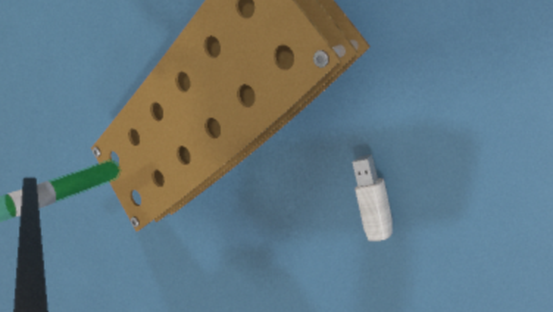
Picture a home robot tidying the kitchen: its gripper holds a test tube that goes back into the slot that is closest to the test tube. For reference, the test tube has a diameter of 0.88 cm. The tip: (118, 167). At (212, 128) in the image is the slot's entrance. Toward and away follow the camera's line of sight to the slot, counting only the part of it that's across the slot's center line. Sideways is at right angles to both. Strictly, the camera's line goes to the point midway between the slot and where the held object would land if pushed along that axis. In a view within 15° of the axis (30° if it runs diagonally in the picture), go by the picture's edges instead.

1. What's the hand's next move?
Shift the test tube 0.6 mm toward the top of the picture. Then slide it straight in.
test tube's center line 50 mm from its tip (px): (9, 206)
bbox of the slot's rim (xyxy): [204, 117, 220, 138]
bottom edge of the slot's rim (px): (216, 138)
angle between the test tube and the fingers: 60 degrees
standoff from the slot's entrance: 58.8 mm
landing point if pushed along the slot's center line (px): (213, 129)
